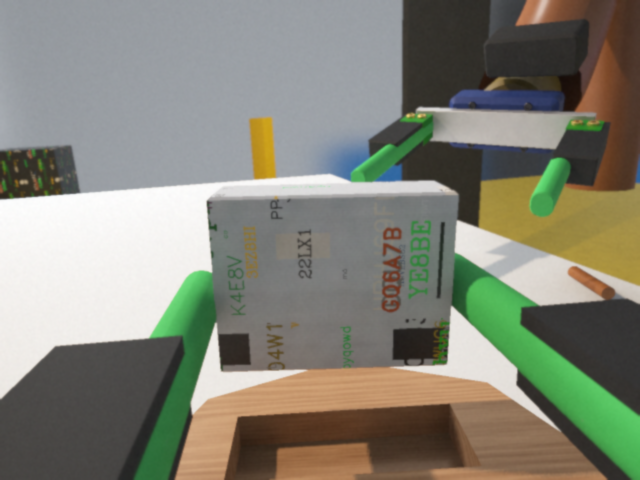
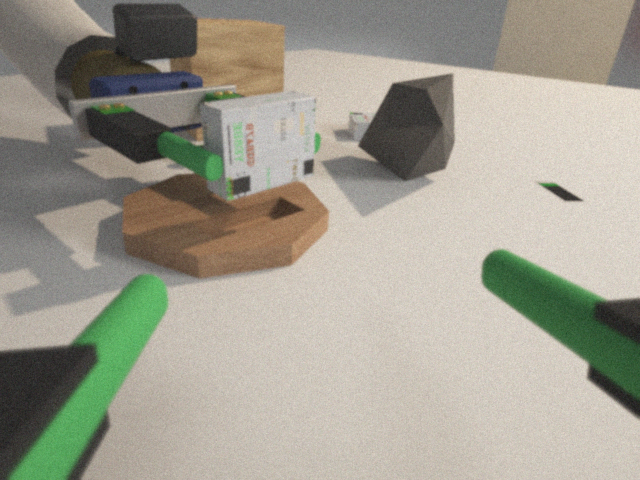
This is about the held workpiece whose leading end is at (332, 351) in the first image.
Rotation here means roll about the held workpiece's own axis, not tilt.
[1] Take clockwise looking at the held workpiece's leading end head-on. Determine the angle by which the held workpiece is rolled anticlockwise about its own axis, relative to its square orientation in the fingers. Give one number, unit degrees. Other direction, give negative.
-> +4.1
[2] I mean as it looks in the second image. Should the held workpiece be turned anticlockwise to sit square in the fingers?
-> yes
